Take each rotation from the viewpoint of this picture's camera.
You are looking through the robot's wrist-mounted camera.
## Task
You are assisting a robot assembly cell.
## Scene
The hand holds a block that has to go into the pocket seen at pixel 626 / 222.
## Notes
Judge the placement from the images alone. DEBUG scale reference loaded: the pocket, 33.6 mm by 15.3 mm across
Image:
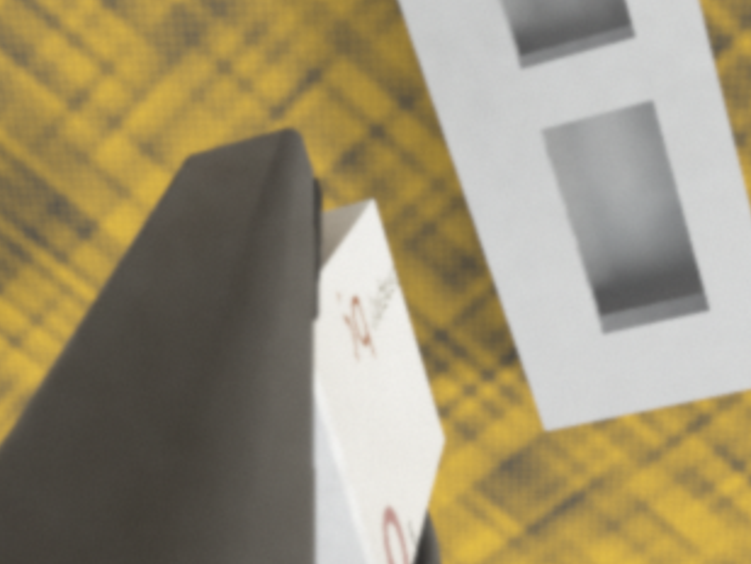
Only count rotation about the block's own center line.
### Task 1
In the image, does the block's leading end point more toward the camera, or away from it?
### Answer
Away
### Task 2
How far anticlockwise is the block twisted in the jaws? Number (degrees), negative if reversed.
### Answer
2
